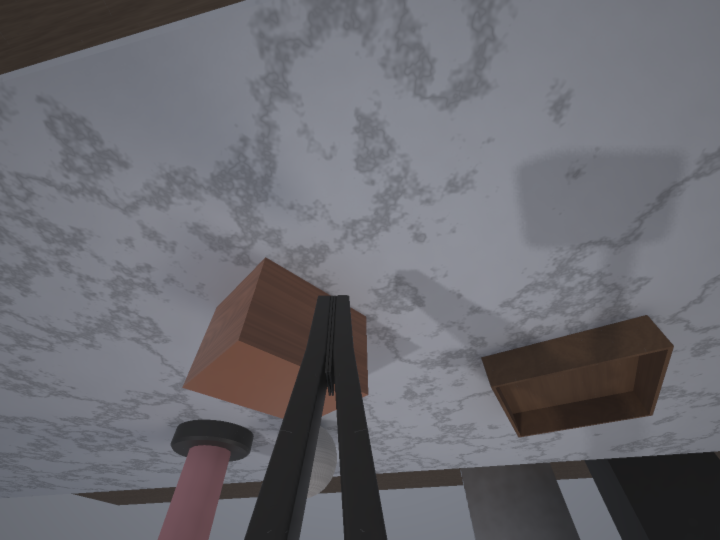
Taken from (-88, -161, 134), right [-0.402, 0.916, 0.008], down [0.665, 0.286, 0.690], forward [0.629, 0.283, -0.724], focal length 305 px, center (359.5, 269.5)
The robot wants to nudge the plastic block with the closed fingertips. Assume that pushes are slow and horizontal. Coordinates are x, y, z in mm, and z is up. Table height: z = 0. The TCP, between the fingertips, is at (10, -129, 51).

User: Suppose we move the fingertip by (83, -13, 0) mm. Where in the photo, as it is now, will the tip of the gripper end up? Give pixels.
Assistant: (264, 385)

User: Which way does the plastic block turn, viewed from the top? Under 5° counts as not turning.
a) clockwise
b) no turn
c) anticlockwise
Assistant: c

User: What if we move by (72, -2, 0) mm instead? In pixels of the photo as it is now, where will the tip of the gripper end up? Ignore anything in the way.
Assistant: (288, 381)

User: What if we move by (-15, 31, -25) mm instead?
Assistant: (406, 267)

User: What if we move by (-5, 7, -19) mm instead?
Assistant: (354, 274)
